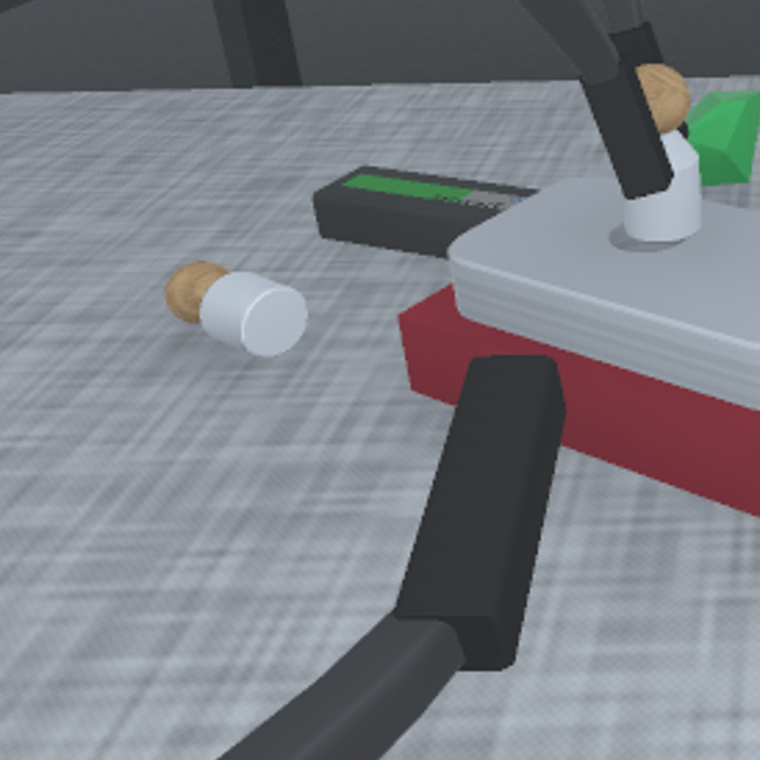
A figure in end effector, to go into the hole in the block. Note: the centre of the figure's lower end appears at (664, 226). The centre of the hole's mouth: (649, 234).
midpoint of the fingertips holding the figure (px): (660, 165)
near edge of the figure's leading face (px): (665, 242)
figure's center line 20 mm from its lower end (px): (657, 139)
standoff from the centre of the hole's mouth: 0 mm
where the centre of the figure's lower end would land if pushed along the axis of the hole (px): (664, 227)
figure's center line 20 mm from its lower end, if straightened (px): (657, 140)
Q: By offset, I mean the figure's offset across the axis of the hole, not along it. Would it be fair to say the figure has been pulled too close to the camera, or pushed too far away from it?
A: pushed
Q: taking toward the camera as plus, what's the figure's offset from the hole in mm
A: -2 mm
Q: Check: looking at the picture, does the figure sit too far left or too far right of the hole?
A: Too far right
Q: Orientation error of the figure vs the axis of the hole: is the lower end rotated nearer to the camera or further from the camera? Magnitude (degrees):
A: 1° nearer
